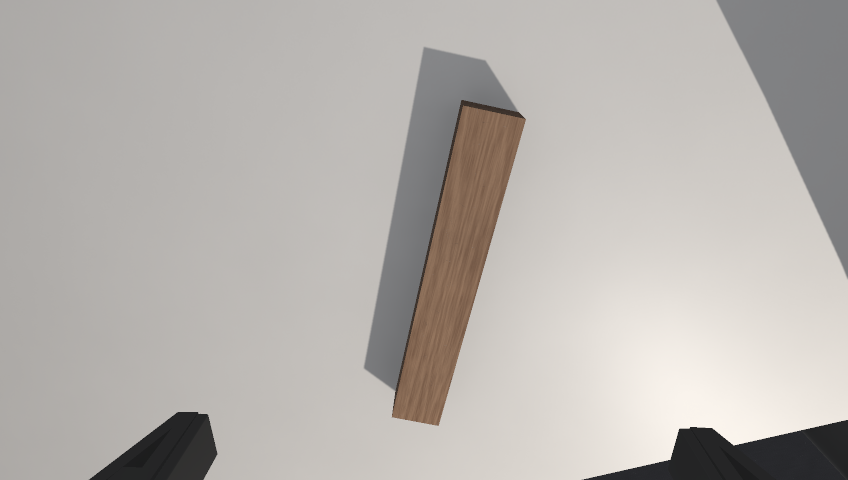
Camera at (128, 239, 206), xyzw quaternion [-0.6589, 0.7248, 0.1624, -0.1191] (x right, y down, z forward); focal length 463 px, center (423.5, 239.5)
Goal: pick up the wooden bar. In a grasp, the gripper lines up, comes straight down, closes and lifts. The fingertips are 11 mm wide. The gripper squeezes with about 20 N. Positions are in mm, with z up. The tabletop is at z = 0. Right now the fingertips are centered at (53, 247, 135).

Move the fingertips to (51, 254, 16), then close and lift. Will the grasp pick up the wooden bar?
Yes.
